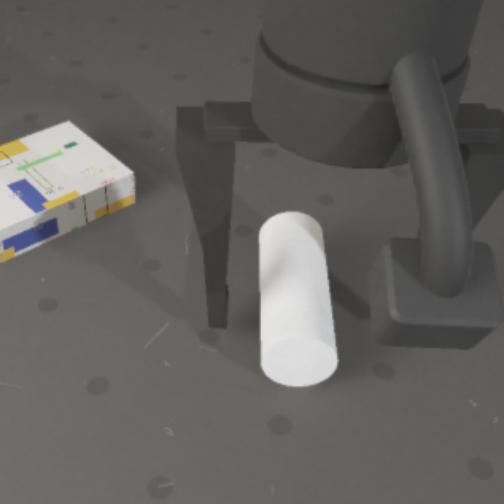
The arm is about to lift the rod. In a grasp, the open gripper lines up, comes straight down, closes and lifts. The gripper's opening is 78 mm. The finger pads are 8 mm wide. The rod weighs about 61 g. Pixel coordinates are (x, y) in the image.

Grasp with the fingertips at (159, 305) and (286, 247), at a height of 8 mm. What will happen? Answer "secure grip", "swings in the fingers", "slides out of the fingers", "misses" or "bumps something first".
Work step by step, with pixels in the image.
Way in: a finger hits the rod at (294, 212).
Answer: bumps something first
